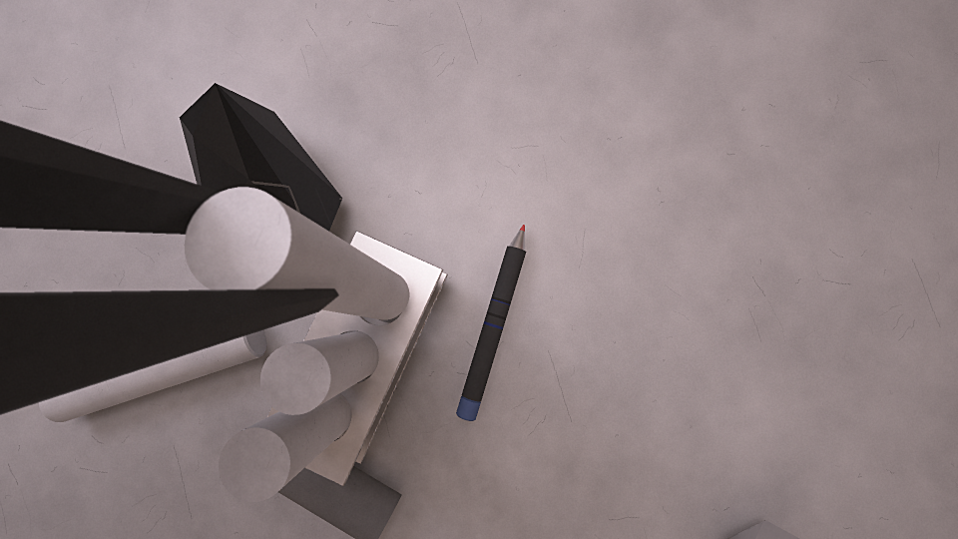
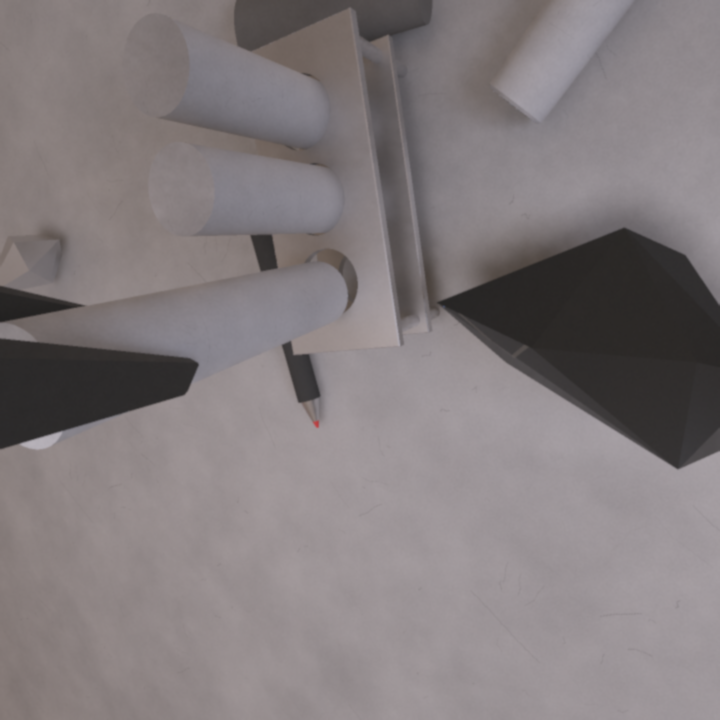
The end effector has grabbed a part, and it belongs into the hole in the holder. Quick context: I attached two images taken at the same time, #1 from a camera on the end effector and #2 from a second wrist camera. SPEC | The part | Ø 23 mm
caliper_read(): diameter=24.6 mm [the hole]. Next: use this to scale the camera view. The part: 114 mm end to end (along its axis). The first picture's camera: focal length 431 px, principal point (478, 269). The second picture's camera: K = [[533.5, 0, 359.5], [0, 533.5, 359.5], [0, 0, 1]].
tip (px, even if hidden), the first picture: (385, 295)
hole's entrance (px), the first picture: (379, 299)
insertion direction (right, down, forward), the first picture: [0.01, 0.09, 1.00]
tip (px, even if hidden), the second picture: (320, 293)
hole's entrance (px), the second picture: (328, 283)
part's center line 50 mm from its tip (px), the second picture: (237, 319)
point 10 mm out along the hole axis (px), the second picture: (313, 285)
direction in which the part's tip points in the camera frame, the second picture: [0.39, -0.26, 0.88]
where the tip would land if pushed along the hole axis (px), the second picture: (324, 292)
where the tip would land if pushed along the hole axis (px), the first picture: (387, 295)
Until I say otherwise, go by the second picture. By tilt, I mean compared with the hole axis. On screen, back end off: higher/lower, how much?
Lower, 3°
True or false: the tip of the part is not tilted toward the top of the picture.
False
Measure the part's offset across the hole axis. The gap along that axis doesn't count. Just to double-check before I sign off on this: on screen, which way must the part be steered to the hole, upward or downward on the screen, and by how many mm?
Upward, 3.0 mm
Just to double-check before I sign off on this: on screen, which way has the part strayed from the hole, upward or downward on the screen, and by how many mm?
Downward, 3.0 mm
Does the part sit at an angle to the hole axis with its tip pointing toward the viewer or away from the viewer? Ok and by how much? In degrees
away, 4°
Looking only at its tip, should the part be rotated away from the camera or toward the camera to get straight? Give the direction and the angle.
Toward the camera, 4°
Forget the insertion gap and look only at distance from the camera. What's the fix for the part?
Move it toward the camera.
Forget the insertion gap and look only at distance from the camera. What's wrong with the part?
Too far from the camera.
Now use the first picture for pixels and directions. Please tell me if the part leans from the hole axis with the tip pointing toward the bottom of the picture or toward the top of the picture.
down
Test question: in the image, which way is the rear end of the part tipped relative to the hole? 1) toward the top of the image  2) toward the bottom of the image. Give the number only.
1
